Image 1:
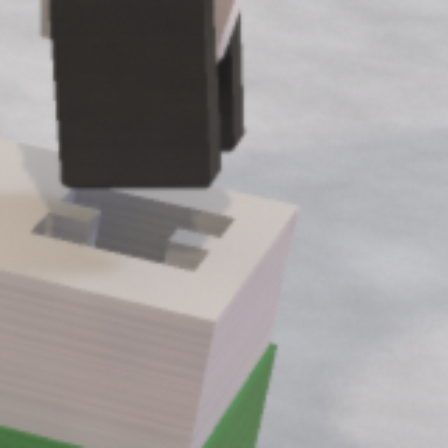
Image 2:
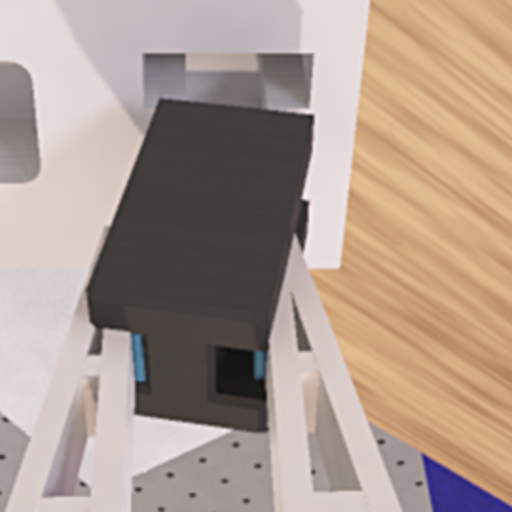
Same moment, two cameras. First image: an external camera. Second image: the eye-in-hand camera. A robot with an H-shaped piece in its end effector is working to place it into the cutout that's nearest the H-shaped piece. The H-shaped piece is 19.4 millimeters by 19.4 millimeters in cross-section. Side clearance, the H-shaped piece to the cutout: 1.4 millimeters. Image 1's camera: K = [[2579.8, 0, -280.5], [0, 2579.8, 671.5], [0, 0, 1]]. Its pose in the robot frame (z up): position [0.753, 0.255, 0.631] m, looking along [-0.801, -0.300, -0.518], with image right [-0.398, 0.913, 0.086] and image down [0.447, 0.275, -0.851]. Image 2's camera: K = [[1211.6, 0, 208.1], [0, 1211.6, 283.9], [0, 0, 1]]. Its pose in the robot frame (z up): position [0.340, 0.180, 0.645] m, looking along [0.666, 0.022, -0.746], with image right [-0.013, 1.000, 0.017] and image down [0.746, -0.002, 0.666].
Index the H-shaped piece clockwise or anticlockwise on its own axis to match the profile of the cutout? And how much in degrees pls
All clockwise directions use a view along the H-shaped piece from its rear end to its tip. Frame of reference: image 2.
clockwise, 1 degree

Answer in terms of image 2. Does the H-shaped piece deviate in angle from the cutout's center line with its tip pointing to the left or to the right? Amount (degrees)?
right, 12 degrees

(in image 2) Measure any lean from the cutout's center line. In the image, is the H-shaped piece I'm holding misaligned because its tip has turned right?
Yes

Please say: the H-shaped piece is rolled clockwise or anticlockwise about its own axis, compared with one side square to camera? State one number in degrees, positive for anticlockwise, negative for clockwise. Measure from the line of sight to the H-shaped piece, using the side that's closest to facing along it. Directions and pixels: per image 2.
12

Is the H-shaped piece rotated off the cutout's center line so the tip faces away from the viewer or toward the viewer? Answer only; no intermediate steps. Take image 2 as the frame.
toward

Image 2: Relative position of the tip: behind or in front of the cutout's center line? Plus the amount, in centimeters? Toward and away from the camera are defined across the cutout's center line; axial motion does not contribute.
behind, 0.02 cm
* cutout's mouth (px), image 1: x=134, y=225
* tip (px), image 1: x=154, y=165
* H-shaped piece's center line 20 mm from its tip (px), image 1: x=146, y=13
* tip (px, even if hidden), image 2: x=237, y=163
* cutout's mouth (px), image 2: x=226, y=125
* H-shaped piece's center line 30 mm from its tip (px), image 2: x=189, y=330
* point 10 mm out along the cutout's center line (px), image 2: x=228, y=169
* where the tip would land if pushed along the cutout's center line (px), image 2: x=235, y=125
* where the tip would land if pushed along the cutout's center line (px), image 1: x=142, y=227
